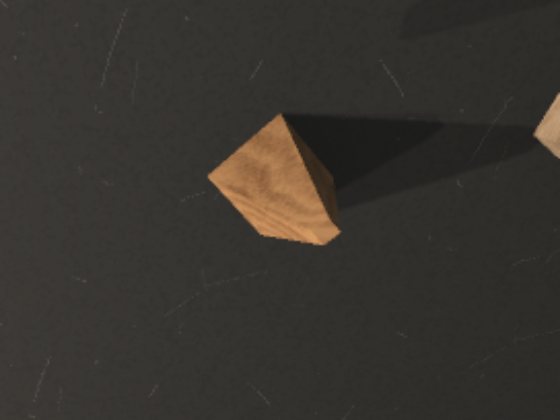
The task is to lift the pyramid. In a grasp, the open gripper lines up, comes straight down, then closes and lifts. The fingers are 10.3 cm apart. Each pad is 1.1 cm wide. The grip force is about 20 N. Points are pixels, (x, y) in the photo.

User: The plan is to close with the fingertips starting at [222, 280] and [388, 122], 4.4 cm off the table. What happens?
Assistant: It's held firmly, and lifts cleanly.
